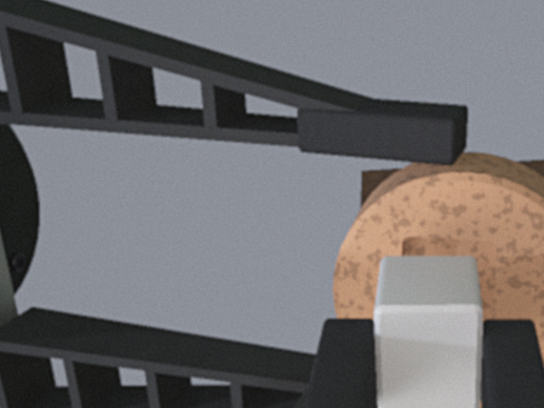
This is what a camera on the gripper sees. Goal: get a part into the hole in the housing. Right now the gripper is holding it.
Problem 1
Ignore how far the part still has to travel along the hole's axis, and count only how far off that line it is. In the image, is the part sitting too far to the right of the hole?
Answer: No
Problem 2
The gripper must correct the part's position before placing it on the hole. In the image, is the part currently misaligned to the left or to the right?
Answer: To the left
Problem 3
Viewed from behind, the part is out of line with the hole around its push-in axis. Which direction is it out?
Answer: Counterclockwise
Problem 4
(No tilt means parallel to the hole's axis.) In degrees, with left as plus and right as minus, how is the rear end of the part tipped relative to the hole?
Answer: -5.7°
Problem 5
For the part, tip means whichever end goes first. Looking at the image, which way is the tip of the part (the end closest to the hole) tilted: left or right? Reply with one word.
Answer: left
